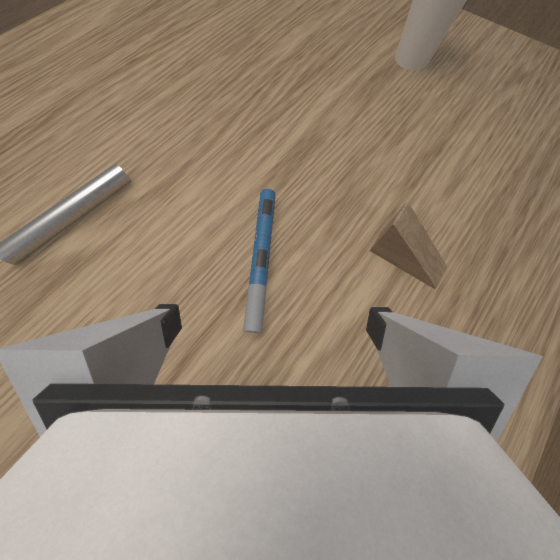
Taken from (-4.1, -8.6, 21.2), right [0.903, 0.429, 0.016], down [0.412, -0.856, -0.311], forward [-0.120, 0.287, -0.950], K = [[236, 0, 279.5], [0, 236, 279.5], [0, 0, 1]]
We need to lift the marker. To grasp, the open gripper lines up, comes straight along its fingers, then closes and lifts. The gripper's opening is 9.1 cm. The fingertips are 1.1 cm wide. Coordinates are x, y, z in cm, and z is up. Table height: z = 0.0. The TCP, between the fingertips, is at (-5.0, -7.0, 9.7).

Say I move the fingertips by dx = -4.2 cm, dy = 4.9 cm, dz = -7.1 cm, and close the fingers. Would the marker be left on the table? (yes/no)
yes

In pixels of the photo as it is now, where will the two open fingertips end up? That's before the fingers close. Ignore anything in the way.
(201, 257) and (308, 259)
